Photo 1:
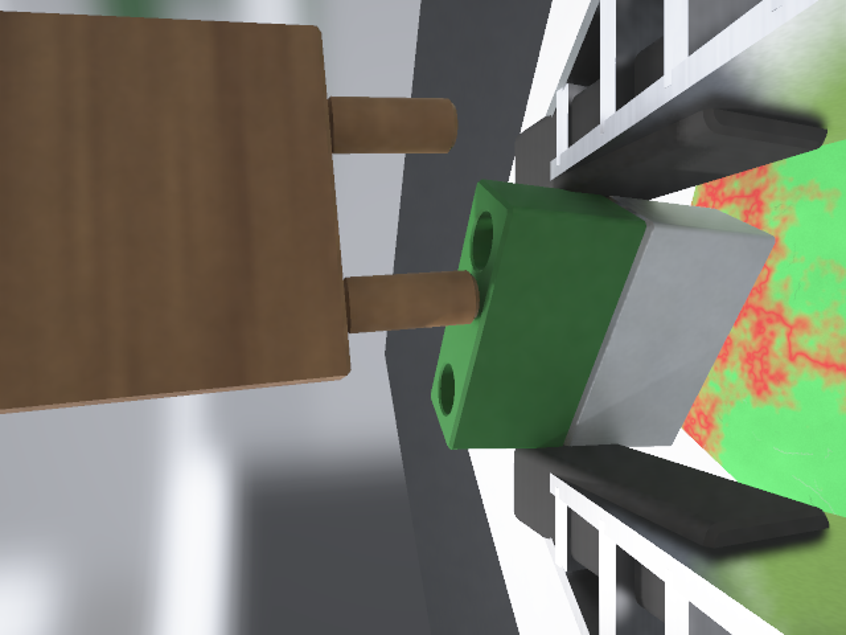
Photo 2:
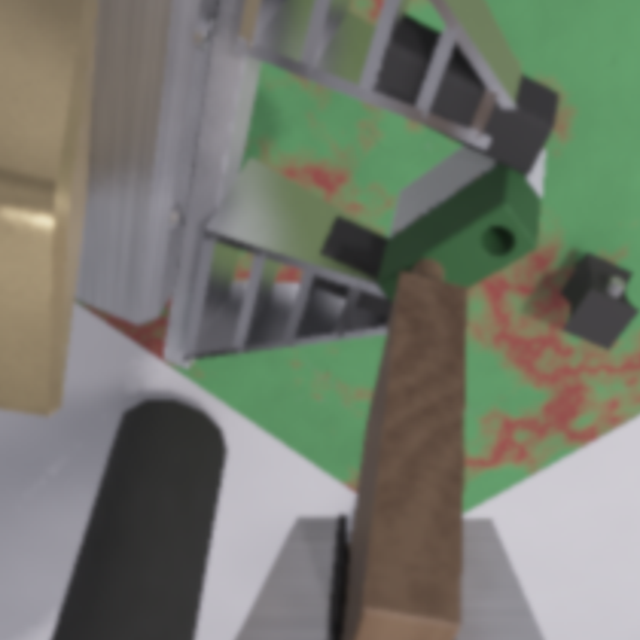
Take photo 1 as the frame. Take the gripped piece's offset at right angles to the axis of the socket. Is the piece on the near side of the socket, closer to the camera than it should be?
Yes
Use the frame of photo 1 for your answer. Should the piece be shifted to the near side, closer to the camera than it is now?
No
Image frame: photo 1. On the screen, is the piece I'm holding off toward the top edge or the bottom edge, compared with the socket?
top
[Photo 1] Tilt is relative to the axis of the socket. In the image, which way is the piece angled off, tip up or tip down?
Tip up
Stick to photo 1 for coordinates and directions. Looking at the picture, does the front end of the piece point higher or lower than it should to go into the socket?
higher
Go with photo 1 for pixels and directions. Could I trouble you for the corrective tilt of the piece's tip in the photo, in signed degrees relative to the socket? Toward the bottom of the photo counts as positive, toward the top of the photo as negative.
+7.5°
